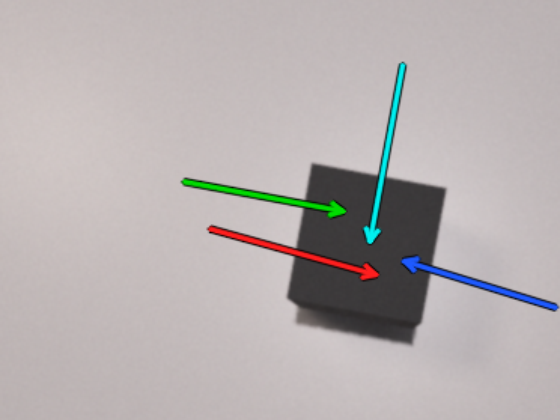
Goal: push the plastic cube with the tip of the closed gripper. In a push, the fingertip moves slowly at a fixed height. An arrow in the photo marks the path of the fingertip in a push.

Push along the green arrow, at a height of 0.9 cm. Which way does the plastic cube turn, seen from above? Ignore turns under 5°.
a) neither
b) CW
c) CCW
b
